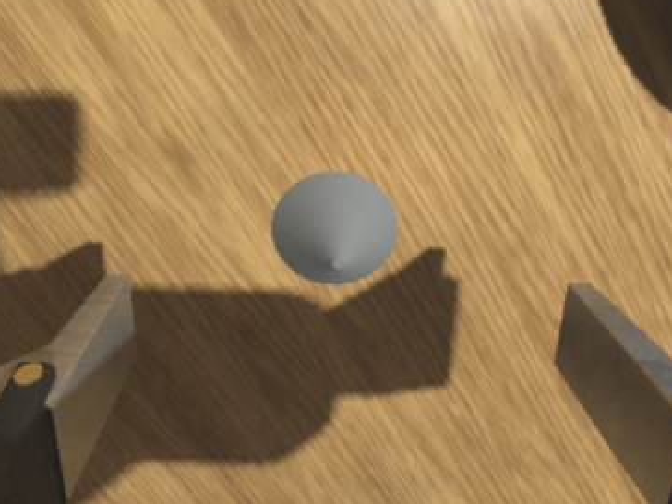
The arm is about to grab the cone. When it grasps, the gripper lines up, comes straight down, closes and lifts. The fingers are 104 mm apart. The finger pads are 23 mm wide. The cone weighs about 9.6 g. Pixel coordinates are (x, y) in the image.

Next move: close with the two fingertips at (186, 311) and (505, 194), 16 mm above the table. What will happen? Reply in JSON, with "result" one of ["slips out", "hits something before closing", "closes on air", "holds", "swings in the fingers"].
{"result": "slips out"}
